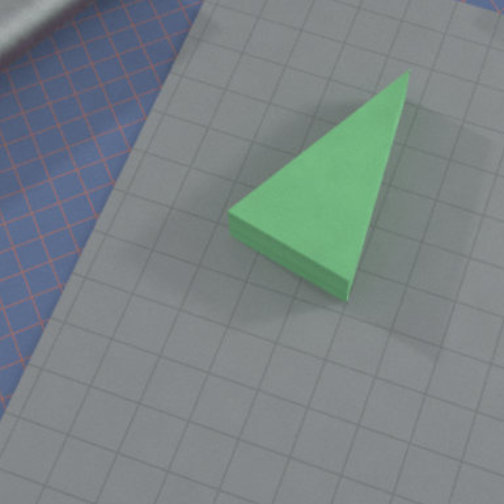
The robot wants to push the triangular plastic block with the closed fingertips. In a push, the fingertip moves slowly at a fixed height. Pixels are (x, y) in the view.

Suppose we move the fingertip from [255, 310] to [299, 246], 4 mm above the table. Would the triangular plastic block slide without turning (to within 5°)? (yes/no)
yes
